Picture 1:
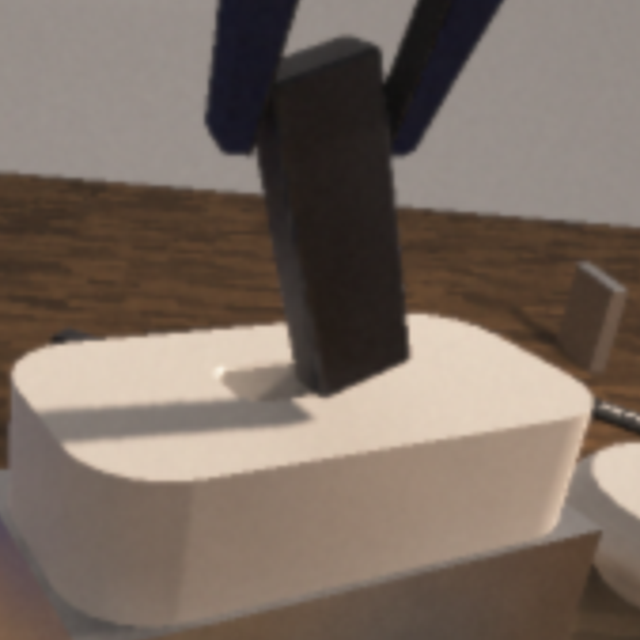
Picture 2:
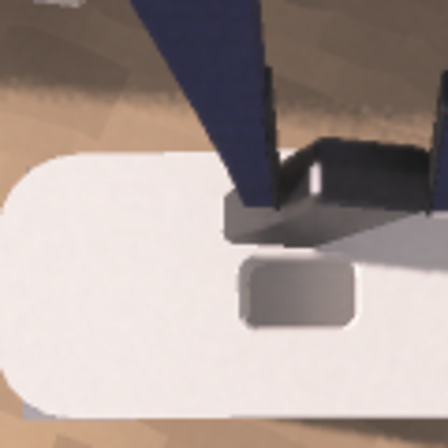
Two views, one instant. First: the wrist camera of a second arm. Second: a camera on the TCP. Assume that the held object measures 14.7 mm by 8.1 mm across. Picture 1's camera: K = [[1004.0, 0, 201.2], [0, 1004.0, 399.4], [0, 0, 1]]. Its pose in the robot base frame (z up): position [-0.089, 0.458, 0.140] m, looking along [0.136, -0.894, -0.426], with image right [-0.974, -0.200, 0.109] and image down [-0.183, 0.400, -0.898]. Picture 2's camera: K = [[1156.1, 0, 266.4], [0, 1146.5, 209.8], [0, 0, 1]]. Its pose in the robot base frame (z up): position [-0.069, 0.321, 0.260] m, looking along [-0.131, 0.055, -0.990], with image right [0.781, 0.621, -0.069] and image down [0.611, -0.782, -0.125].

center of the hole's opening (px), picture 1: [281, 378]
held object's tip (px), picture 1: [353, 369]
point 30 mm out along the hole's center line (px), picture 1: [314, 172]
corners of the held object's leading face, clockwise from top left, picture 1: [298, 377], [381, 340], [409, 361], [323, 400]
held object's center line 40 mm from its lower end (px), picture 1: [313, 80]
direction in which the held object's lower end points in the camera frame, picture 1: [0.20, 0.80, 0.57]
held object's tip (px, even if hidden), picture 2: [270, 220]
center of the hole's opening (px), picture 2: [299, 291]
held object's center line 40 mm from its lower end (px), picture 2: [366, 177]
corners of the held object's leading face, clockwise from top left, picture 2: [227, 194], [313, 201], [311, 245], [225, 239]
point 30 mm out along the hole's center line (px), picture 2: [289, 279]
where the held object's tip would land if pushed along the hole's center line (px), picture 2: [272, 224]
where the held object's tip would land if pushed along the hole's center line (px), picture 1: [346, 407]
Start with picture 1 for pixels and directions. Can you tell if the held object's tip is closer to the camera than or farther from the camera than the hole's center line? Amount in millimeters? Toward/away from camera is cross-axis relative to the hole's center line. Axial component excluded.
closer, 6.0 mm
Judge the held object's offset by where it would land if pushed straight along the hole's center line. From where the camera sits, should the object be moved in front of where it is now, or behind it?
behind
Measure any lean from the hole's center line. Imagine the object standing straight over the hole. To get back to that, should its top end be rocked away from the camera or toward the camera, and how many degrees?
Away from the camera, 13 degrees.
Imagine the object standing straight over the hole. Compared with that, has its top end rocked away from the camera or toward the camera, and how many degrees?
Toward the camera, 13 degrees.
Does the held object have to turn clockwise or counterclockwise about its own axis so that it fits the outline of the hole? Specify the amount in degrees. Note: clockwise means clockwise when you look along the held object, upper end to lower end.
counterclockwise, 3 degrees
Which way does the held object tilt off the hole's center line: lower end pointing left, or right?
right
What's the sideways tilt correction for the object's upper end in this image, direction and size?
Right, 16°
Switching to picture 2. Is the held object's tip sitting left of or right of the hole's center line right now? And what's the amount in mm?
left, 4.1 mm
